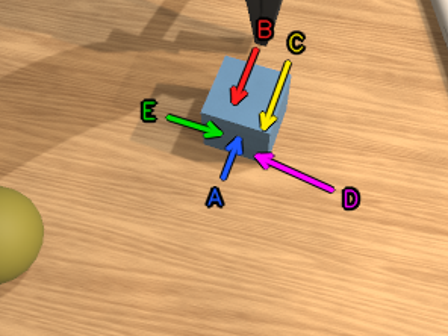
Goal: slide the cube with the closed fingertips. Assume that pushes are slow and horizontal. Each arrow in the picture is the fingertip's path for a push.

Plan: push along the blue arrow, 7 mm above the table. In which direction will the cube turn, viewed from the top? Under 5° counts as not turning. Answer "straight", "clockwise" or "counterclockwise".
straight
